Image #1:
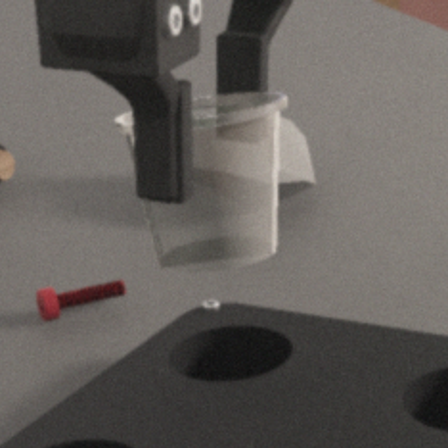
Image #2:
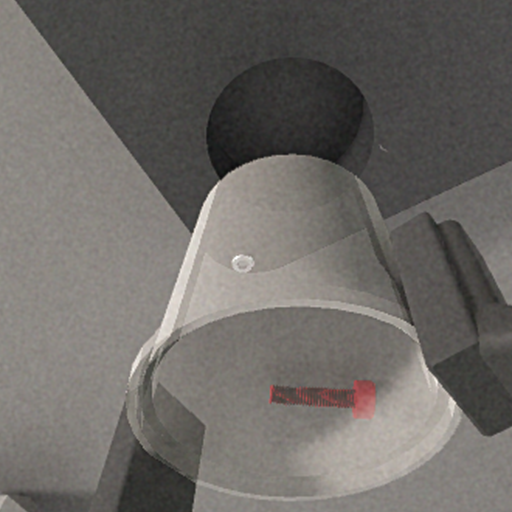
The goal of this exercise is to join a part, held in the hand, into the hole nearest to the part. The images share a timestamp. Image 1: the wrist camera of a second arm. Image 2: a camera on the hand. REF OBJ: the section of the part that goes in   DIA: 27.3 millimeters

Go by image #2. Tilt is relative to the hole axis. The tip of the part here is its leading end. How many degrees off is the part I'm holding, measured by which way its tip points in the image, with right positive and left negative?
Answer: 3°
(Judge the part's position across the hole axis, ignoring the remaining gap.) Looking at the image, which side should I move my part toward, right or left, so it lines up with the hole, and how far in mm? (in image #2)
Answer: Right, 2 mm
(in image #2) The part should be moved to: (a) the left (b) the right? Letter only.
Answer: b
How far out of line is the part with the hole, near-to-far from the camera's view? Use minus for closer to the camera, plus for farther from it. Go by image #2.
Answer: +4 mm
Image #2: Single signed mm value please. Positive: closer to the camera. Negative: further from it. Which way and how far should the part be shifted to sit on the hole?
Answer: 4
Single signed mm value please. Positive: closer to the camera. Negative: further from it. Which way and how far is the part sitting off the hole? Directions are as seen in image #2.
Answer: -4
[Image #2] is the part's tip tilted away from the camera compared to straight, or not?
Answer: no
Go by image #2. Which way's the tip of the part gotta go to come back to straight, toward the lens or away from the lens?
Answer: Away
